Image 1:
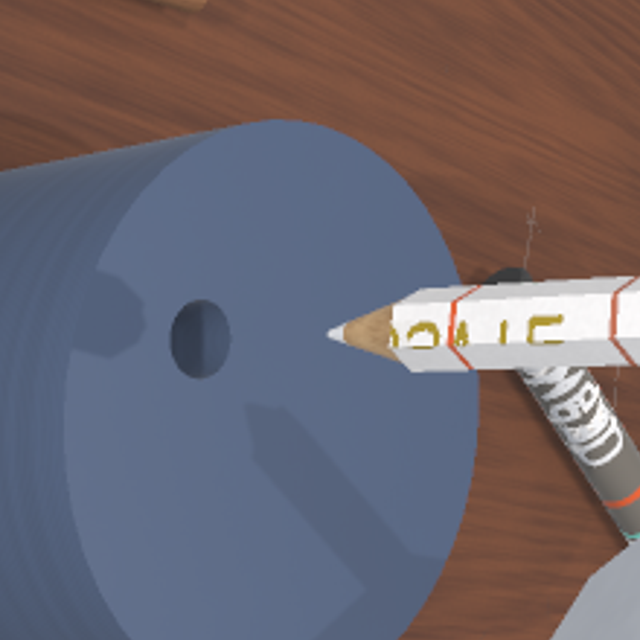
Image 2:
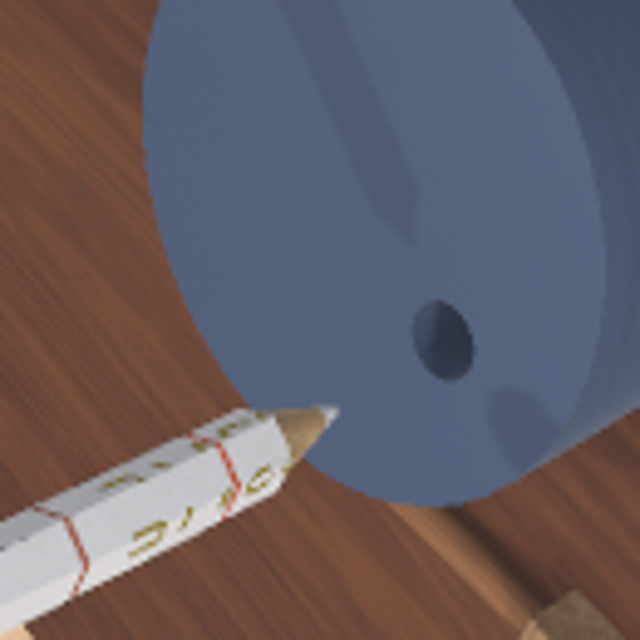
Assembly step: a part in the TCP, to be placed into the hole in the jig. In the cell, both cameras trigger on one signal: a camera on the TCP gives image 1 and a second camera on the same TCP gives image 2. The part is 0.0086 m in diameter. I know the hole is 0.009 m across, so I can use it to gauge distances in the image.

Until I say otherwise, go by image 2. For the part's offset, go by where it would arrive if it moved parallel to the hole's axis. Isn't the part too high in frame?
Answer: No
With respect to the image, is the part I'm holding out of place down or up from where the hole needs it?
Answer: down
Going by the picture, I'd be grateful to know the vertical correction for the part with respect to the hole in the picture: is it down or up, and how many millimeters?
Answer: Up, 1 mm
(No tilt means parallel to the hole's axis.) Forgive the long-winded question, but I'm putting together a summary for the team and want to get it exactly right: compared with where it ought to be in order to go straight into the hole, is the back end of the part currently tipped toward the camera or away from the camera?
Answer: Toward
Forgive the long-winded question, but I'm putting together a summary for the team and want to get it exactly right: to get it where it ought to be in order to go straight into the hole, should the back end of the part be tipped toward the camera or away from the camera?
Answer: Away
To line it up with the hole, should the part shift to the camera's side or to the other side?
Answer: the other side
